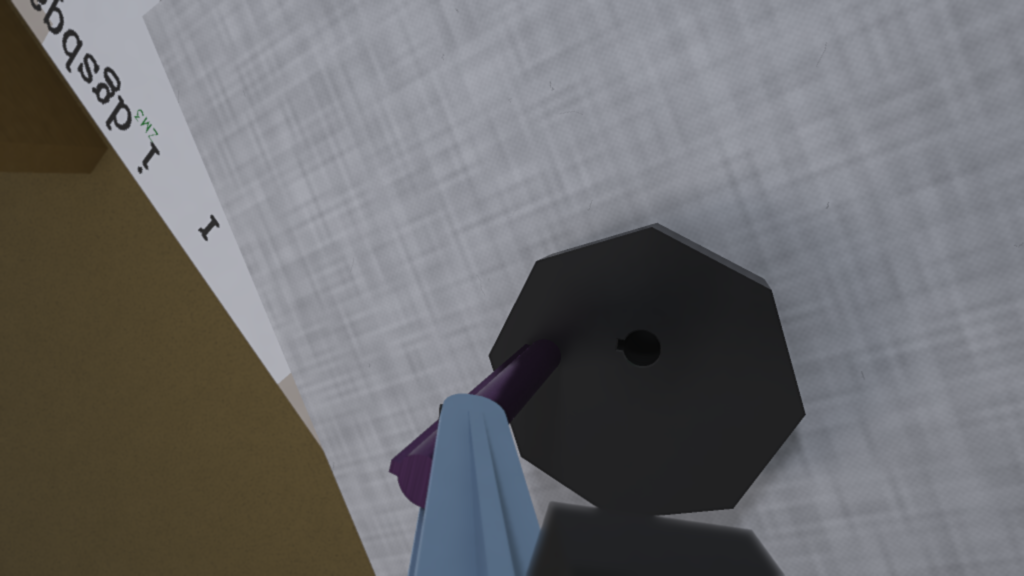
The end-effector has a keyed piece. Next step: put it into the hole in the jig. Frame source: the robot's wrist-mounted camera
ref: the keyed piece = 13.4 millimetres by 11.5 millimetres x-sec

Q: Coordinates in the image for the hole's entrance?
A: [641, 348]
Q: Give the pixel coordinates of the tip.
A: [544, 355]
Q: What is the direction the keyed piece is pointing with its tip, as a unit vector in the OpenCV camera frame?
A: [0.34, -0.18, 0.92]
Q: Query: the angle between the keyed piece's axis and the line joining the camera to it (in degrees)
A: 24°
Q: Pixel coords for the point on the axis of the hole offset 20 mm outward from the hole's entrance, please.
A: [634, 368]
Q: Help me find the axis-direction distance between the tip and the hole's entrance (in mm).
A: 0.8 mm
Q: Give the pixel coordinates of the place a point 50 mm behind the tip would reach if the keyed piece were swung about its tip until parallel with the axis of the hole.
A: [491, 412]
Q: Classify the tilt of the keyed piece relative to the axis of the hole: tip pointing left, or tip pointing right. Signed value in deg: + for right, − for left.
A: 1
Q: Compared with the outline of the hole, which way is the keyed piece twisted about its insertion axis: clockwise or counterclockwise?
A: It's twisted clockwise.
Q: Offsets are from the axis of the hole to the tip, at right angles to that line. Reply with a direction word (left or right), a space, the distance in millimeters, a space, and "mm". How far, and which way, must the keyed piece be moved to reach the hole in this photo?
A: right 32.2 mm
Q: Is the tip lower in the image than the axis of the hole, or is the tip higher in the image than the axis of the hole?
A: Lower
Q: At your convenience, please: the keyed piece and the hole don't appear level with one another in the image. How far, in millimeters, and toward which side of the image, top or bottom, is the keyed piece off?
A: Toward the bottom, 5.4 mm
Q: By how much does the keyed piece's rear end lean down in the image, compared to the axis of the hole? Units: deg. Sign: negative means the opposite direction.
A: 0
